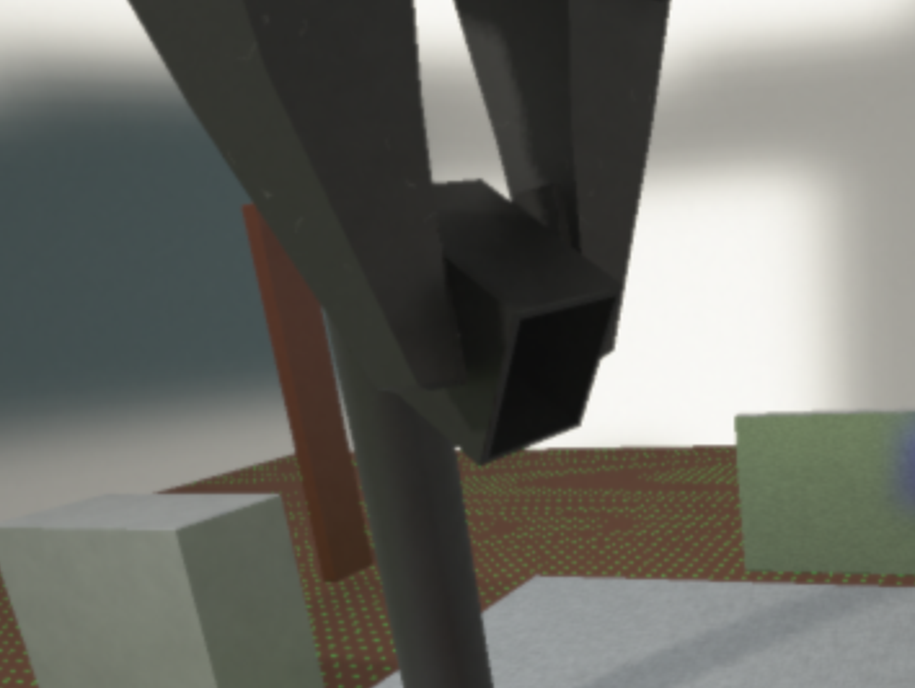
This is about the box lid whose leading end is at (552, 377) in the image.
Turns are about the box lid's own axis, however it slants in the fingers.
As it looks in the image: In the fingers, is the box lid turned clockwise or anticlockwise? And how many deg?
7° anticlockwise
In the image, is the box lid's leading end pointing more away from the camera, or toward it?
toward
